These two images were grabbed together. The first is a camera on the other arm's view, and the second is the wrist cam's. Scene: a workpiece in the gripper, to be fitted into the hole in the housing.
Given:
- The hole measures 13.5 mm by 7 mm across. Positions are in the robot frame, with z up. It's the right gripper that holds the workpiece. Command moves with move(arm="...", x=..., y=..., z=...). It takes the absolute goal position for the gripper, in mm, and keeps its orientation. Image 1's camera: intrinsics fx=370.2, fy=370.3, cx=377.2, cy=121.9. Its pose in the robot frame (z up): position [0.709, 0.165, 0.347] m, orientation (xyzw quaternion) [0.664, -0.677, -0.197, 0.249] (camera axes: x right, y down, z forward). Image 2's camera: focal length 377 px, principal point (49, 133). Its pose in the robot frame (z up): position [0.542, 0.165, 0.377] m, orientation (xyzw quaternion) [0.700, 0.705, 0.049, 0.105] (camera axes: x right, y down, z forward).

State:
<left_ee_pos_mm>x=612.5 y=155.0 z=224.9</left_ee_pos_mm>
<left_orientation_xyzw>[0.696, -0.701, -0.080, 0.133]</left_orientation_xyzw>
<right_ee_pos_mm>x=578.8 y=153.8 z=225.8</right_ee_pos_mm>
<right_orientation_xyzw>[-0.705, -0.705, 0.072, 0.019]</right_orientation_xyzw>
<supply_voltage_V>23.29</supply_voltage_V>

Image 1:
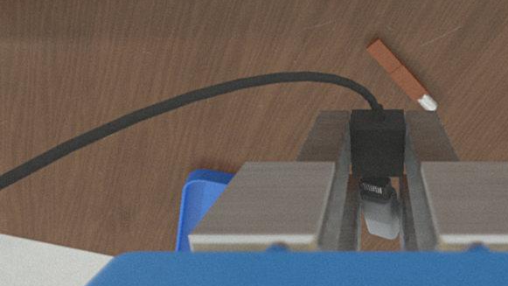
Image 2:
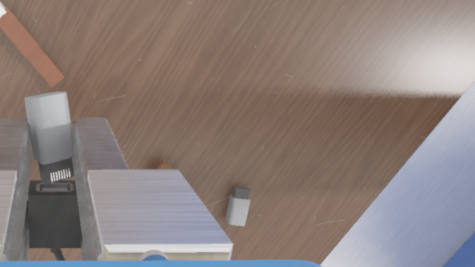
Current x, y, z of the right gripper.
x=578.8 y=153.8 z=225.8
